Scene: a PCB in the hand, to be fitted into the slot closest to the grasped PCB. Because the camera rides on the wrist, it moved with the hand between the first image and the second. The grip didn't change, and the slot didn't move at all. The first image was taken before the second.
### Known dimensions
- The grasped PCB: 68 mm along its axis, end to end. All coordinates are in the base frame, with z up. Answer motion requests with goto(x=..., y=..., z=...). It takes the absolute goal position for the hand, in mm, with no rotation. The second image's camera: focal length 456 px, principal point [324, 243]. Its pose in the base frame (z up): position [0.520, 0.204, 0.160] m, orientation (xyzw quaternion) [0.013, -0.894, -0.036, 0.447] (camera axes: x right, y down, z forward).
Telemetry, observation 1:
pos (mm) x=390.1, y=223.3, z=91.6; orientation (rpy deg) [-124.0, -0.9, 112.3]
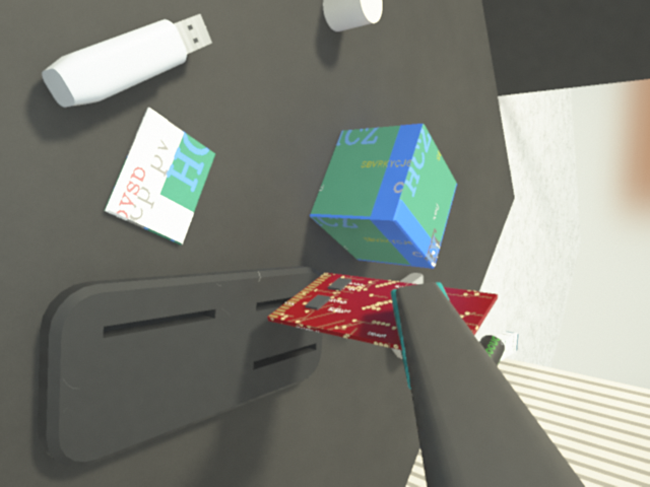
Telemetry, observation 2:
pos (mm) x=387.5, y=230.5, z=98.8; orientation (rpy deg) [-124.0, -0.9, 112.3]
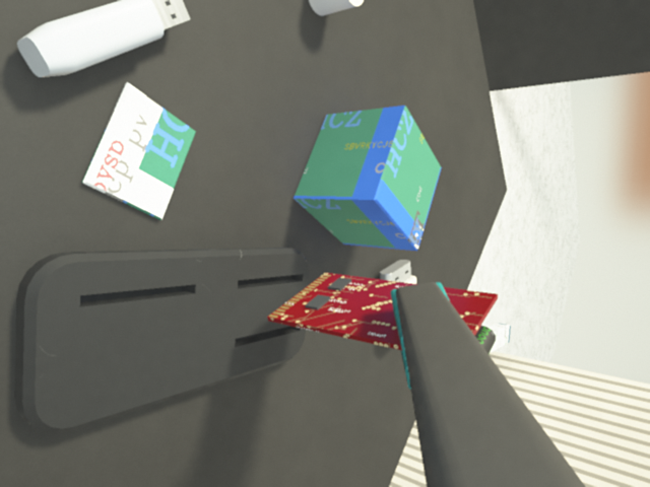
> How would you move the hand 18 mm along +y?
goto(x=387.5, y=248.5, z=98.8)
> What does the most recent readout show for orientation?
[-124.0, -0.9, 112.3]
